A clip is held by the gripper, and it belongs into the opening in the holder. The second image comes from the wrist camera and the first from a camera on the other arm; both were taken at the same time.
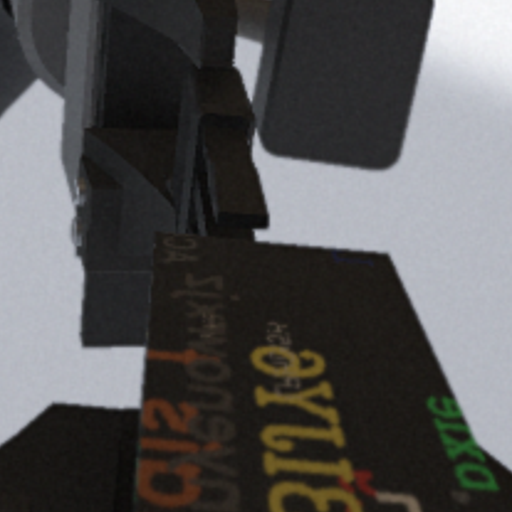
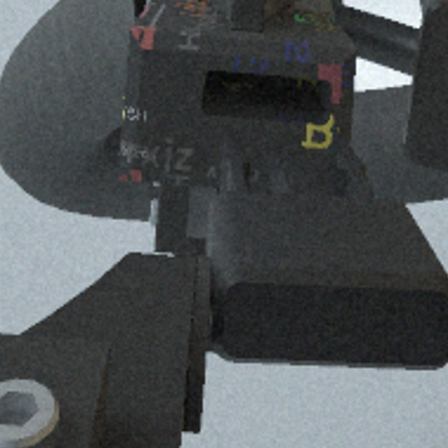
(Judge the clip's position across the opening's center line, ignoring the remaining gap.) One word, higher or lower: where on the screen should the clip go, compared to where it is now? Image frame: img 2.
higher
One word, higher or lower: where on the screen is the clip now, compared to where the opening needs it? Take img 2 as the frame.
lower
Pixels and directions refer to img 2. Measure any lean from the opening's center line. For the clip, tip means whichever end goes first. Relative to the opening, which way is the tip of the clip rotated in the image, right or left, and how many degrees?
Left, 3 degrees
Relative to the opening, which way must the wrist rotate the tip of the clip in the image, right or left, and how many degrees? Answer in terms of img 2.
Right, 3 degrees
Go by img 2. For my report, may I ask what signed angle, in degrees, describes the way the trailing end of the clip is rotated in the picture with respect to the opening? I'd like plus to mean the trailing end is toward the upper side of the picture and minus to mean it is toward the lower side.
-4°
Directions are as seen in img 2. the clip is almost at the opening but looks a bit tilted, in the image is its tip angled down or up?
its tip is angled up.
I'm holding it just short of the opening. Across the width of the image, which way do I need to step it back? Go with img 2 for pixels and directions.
To the left.
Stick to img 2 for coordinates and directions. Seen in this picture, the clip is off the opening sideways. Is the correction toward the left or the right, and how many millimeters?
Toward the left, 1.9 mm
